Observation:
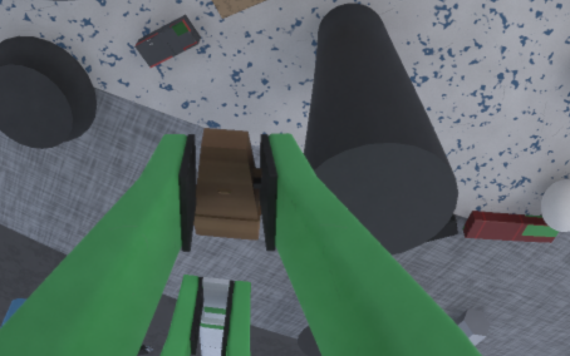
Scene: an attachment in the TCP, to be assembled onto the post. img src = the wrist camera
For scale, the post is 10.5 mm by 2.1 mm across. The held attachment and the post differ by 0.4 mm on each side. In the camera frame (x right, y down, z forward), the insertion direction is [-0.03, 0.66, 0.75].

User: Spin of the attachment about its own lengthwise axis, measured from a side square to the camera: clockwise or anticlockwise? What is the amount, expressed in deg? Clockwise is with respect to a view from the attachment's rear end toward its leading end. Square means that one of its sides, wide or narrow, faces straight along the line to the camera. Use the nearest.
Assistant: Clockwise, 8.9°

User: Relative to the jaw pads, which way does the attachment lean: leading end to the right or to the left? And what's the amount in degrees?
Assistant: Right, 1.2°
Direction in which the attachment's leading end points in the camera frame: [0.02, 0.67, 0.74]
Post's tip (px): (216, 280)

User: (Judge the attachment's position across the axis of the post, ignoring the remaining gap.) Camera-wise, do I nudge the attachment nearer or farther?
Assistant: farther

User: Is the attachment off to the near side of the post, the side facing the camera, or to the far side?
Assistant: near

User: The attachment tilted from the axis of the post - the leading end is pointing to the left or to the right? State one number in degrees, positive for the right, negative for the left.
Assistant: 2.7

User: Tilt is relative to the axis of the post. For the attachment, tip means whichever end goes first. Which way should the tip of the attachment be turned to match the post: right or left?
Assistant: Left

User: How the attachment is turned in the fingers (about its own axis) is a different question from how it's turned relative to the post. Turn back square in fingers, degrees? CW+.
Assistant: -6.8°

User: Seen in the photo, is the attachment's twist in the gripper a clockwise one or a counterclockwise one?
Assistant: It's a clockwise twist.

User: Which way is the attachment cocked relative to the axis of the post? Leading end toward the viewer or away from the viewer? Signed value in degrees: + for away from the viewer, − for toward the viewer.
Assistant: -0.2
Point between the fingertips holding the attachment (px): (227, 167)
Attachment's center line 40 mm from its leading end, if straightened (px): (232, 147)
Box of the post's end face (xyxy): [202, 276, 229, 284]
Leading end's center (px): (228, 222)
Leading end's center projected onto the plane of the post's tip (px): (225, 283)
